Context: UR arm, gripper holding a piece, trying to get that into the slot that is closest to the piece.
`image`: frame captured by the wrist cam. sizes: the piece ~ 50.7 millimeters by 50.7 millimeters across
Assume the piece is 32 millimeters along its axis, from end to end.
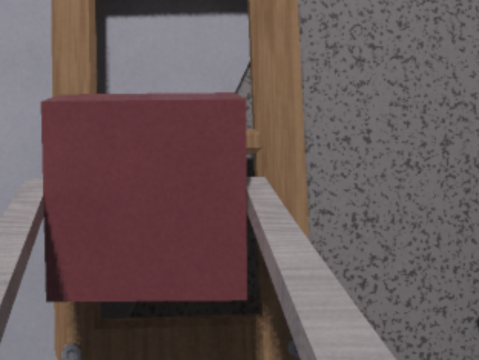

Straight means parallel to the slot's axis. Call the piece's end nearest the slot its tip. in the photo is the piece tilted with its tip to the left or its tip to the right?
right
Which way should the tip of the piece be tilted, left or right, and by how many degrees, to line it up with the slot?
Left, 2 degrees
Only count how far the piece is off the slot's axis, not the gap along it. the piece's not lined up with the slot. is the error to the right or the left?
to the left
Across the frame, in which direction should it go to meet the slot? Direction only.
right
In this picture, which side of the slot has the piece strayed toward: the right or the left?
It has strayed toward the left.
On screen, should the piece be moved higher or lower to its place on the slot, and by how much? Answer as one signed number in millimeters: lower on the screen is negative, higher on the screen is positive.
-17.9 mm
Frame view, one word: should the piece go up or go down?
down
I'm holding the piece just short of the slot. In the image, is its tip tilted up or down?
Up
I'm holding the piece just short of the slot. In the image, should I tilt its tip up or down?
Down
